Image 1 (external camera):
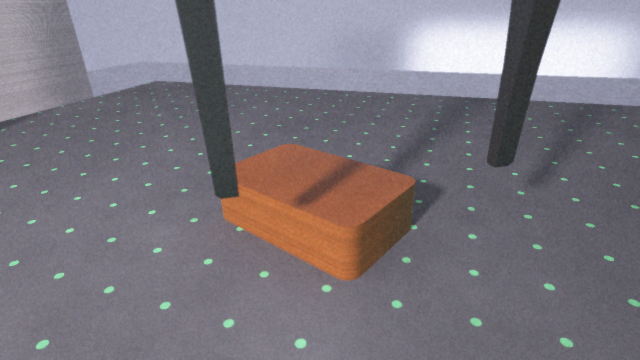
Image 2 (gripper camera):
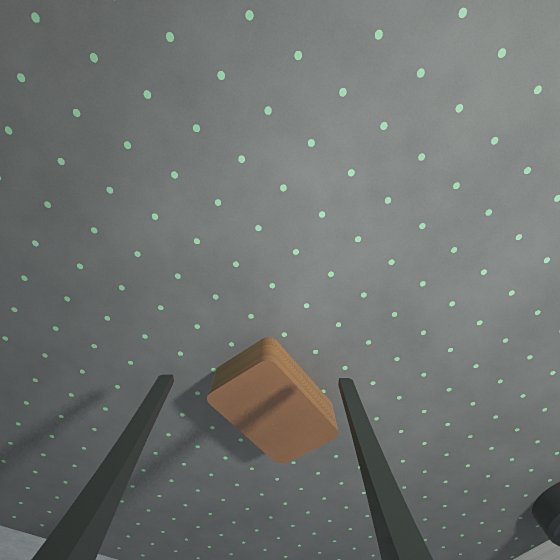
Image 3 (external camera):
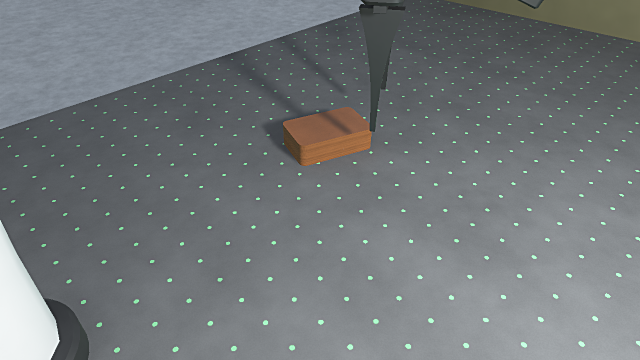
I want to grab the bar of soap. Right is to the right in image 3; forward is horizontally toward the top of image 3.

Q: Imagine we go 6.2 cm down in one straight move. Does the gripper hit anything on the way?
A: Yes
